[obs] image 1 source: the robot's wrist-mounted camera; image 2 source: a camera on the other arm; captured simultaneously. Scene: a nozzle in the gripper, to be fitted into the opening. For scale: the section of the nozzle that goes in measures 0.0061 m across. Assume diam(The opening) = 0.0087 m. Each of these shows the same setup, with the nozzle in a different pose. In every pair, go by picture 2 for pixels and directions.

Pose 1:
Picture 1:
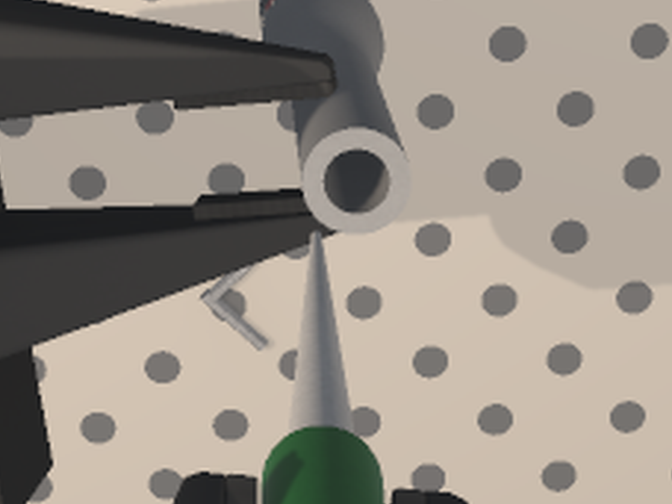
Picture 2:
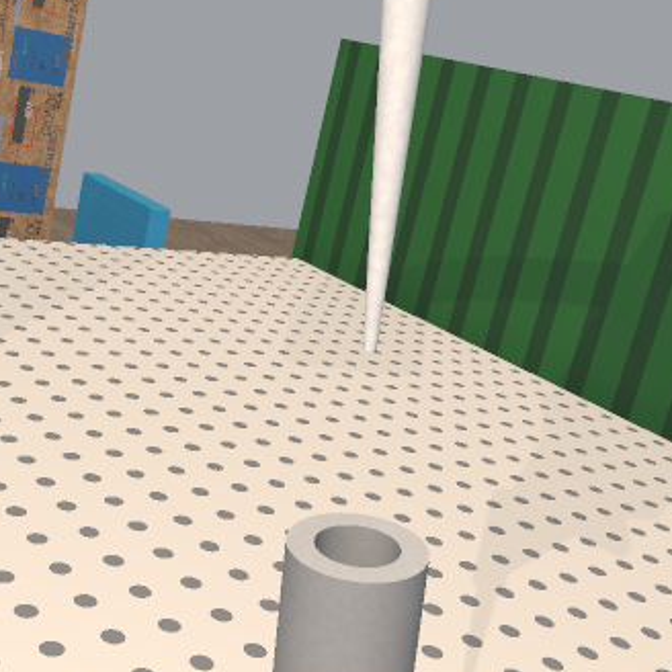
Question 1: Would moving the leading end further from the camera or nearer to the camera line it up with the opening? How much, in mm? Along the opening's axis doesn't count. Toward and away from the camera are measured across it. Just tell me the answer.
6.3 mm further

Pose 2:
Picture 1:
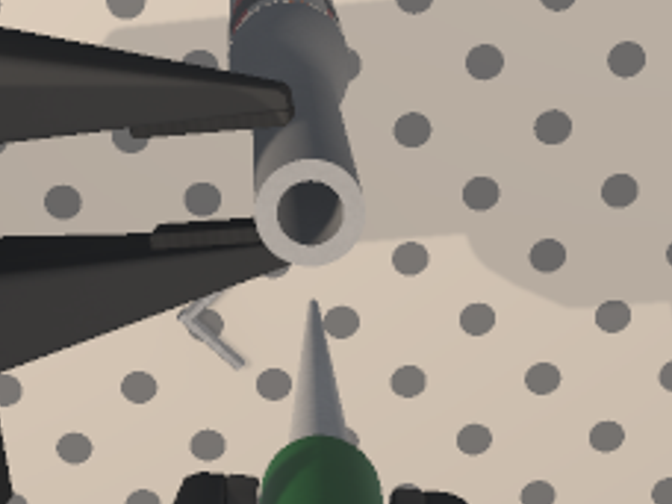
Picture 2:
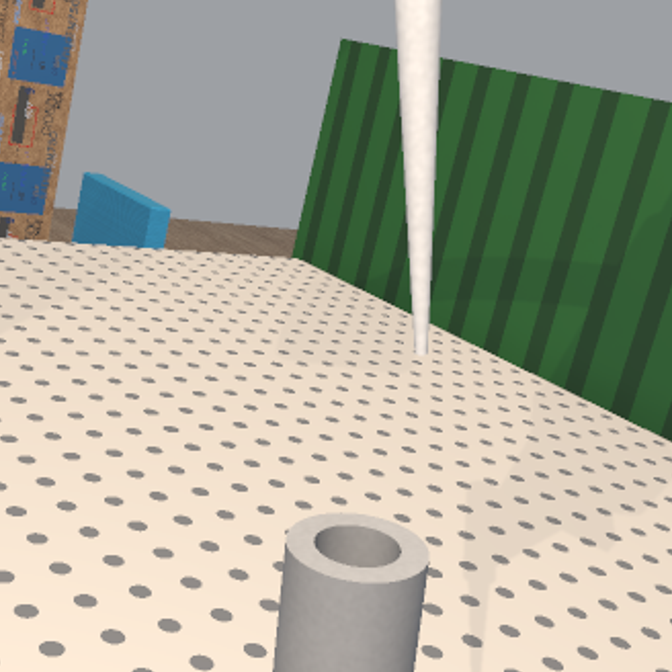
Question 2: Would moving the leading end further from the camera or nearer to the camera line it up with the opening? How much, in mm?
0.7 mm further

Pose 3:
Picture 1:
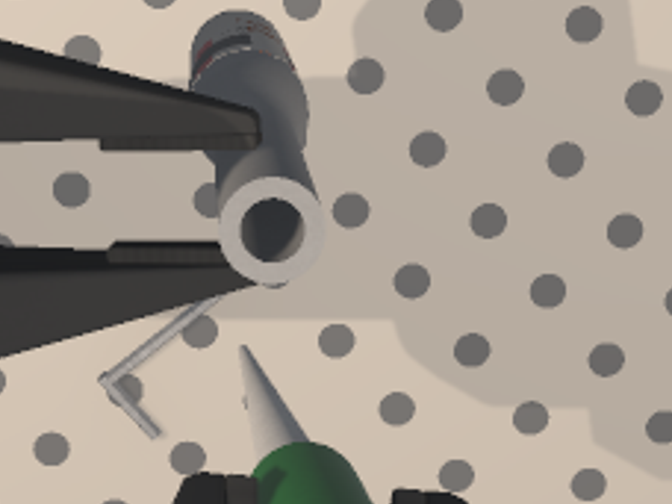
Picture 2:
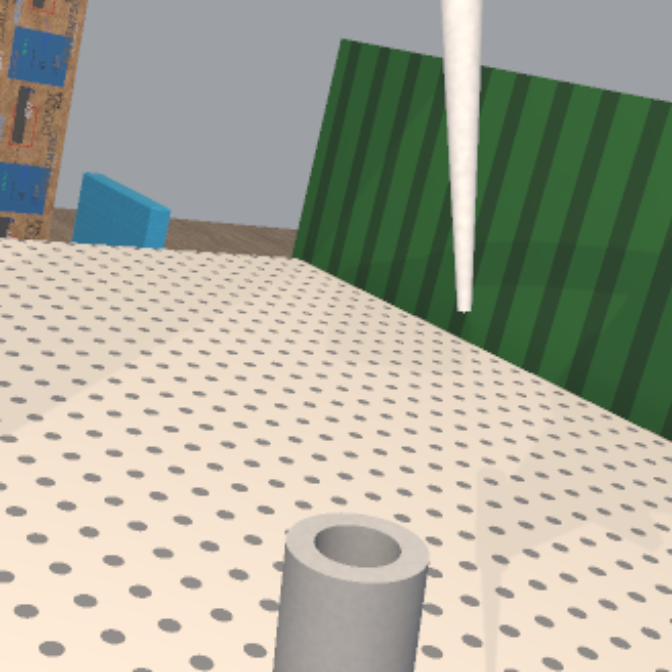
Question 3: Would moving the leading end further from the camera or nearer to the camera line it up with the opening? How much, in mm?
4.1 mm further

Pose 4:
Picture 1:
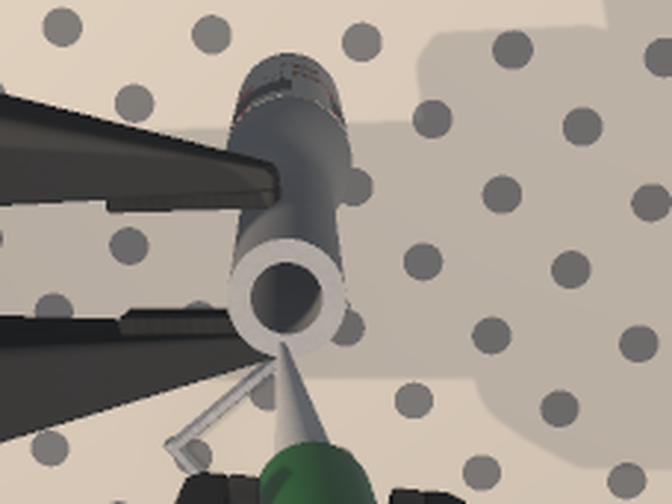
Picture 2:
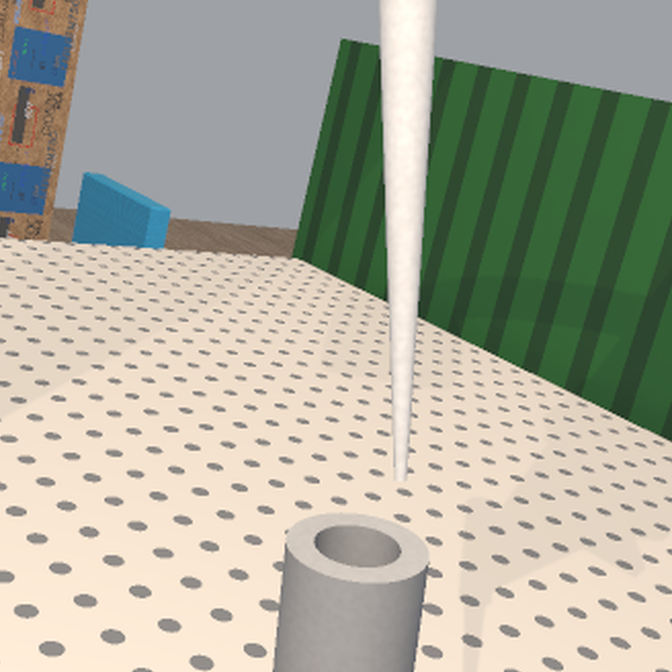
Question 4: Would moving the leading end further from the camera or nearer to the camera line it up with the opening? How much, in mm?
0.4 mm further
